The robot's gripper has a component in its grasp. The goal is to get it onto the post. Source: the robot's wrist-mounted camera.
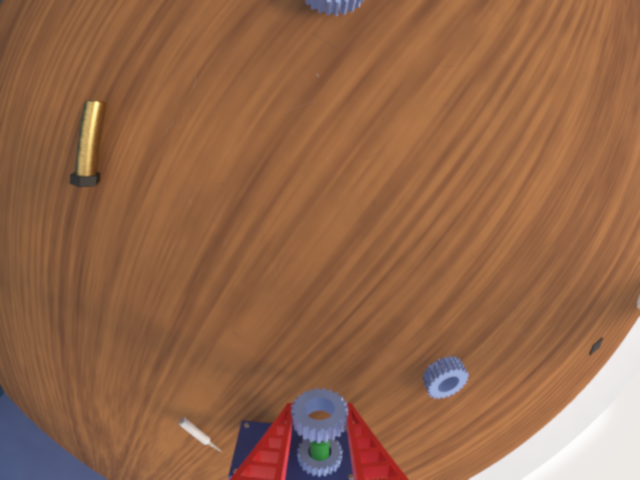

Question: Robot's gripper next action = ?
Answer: It's lined up and straight, so guide it straight on.
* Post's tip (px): [319, 436]
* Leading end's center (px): [319, 421]
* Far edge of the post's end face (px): [319, 431]
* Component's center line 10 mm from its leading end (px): [319, 411]
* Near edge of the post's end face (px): [319, 442]
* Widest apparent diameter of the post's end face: 13 px
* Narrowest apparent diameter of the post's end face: 11 px
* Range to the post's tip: 18.3 cm
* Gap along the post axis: 20.9 mm
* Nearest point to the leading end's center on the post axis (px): [319, 419]
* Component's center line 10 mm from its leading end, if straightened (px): [319, 411]
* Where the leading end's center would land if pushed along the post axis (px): [319, 438]
